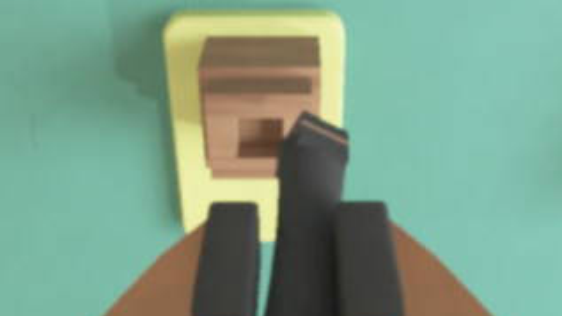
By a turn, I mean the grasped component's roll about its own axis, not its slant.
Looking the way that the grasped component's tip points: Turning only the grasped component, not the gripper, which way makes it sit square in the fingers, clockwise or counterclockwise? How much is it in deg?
28° counterclockwise

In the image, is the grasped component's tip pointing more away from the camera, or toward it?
Away

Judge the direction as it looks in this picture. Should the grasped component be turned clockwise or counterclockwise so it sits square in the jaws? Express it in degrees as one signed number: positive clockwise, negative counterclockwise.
-28

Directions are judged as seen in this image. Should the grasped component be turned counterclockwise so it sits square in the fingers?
Yes
